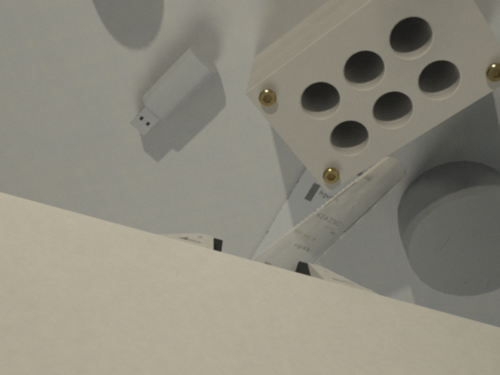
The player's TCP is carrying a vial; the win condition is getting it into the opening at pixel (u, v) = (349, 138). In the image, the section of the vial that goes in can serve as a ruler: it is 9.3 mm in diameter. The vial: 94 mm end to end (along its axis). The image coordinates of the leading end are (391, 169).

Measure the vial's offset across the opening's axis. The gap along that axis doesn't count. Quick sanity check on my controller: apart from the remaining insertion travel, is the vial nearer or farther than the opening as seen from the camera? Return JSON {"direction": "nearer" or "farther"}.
{"direction": "farther"}
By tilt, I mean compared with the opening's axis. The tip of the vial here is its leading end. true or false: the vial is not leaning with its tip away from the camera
false
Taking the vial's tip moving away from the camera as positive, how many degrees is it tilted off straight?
17°
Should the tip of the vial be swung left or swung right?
It should be swung left.
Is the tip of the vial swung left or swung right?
It's swung right.
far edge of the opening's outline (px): (353, 154)
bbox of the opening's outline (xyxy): [330, 120, 368, 155]
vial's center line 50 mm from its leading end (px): (325, 226)
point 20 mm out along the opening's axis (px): (354, 164)
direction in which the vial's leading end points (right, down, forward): [0.53, -0.30, 0.79]
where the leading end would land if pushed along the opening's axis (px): (383, 139)
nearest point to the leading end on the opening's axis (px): (354, 168)
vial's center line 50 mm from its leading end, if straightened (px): (420, 267)
